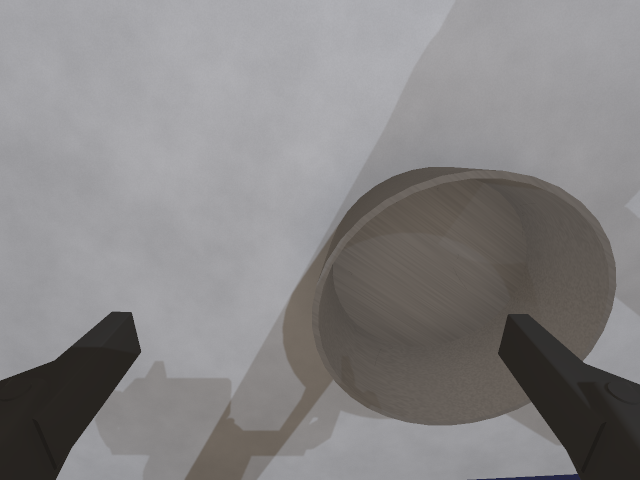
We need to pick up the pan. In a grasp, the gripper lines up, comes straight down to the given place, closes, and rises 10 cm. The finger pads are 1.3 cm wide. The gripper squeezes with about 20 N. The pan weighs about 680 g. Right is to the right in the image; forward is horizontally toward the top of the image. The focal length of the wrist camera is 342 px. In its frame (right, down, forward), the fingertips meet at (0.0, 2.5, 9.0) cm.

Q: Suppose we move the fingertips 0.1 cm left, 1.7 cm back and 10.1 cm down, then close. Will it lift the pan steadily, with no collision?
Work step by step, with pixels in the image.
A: Open fingertips: (232, 243) and (404, 244)
Their height above the table: 4.2 cm
Way in: clear.
The fingers overlap it by 2.1 cm from their tips.
Width at the pads: 1.1 cm
Once gripped, the pads press on it about 25° from head-on.
Weight: about 680 g
Center of mass: (443, 286), 8.2 cm horizontally from the middle of where it's gripped
That's more twist than the pads can resist.
Answer: No
